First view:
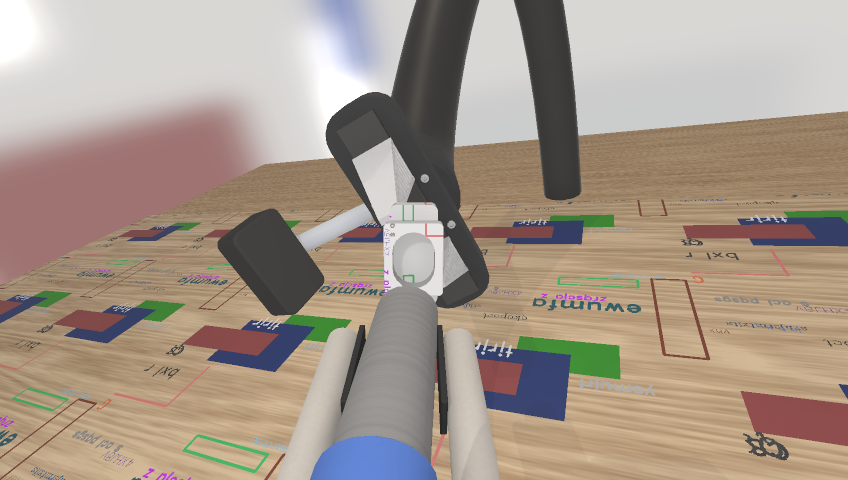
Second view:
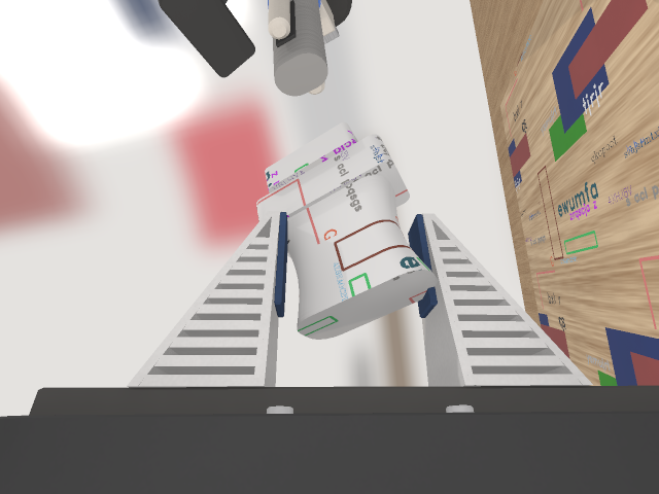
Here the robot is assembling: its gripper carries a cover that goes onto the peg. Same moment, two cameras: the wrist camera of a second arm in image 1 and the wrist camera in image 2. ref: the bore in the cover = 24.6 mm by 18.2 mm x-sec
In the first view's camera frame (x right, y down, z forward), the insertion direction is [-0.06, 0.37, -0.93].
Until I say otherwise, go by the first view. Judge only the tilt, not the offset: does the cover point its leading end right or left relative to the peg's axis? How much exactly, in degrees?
Right, 2°

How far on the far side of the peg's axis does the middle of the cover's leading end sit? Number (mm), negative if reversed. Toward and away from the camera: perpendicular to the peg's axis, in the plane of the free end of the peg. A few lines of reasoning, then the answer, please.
The first view: leading end at (413, 260), peg at (407, 322)
The second view: leading end at (320, 169), peg at (301, 75)
Let g be the gap along the axis, d the offset away from the first view's camera, and s the offset to the right in the first view
s ≈ -2.1 mm
In the first view it looks 26.0 mm out along the axis: 0.55 g - 0.84 d - 0.01 s = 26.0
In the second view it looks 3.9 mm across the axis (right is positive): 0.81 d + 0.59 s = 3.9
Solving: g = 56.9 mm, d = 6.3 mm
Final answer: 6.3

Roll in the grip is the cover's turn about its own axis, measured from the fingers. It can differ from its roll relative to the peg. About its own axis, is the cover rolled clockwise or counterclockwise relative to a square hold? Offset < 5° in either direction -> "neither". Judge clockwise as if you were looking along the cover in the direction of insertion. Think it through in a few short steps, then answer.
Across its leading end, its midline runs from (383, 260) to (443, 260)
Square in the fingers, that would run from (388, 275) to (439, 245)
So it's rolled about 30° counterclockwise
Final answer: Counterclockwise

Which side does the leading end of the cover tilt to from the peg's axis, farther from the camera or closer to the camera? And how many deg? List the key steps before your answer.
Leading end at (413, 260)
50 mm back along its center line: (414, 239)
If it were straight, that would be at (421, 222)
The difference has a component of 17.2 px farther from the camera
At about 1.72 px/mm, that's 17.2 / 1.72 = 10.0 mm
Its tail end leans asin(10.0 / 50) = 12° that way, so its leading end points closer to the camera
Final answer: Closer, 12°

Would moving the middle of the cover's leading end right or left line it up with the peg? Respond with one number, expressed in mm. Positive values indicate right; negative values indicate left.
2.1

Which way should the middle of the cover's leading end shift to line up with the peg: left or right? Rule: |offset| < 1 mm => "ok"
Right
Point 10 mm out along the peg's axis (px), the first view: (410, 305)
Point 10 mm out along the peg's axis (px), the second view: (302, 91)
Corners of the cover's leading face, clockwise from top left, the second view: (262, 170), (345, 119), (374, 168), (301, 209)
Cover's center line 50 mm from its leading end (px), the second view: (361, 290)
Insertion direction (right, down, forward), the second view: [-0.09, -0.88, 0.46]
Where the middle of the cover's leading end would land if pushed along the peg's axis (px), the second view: (309, 63)
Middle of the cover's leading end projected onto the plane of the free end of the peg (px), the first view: (397, 338)

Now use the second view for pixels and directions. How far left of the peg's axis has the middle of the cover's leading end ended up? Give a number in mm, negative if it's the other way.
-4.1

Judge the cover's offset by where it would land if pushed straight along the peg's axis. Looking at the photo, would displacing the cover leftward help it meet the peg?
Yes
